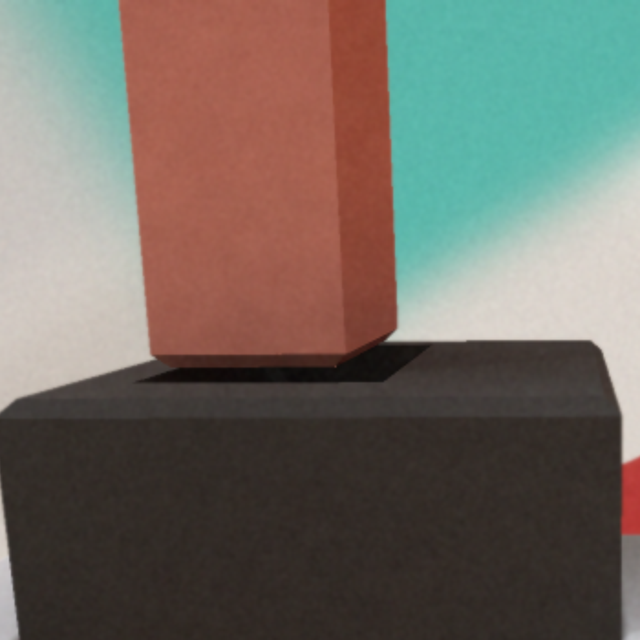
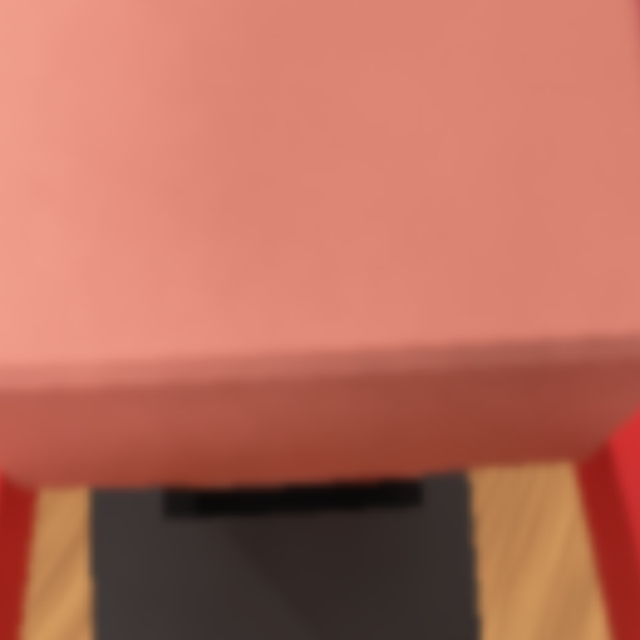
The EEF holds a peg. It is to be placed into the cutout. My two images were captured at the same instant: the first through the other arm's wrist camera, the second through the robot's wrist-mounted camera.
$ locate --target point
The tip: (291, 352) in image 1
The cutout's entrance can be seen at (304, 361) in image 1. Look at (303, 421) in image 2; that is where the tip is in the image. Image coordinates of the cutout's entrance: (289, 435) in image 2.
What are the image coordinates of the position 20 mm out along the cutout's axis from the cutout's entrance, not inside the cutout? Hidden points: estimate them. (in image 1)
(291, 143)
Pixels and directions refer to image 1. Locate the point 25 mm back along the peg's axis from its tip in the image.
(275, 80)
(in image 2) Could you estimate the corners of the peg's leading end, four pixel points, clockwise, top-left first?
(197, 373), (402, 363), (410, 469), (200, 479)
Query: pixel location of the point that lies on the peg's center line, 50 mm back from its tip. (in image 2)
(296, 299)
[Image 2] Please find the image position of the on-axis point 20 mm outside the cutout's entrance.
(285, 398)
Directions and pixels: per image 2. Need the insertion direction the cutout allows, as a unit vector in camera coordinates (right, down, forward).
[0.02, 0.32, 0.95]
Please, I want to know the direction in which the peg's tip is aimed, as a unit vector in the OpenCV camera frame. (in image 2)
[0.02, 0.32, 0.95]
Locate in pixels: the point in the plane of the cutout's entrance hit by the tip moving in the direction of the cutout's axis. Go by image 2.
(303, 422)
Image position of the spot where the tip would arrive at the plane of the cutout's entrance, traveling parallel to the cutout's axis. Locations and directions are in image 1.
(291, 359)
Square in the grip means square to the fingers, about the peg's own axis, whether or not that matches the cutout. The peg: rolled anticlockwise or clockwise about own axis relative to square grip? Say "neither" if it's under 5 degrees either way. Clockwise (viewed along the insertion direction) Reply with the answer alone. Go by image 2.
neither
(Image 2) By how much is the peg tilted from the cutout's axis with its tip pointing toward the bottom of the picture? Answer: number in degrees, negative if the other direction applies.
0
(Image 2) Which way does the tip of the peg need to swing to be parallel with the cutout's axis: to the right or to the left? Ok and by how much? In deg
0 degrees
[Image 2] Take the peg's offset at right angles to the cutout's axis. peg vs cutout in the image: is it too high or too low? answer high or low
high
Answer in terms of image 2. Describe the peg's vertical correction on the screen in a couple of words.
Move it down
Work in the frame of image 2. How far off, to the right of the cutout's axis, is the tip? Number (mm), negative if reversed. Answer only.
1.7
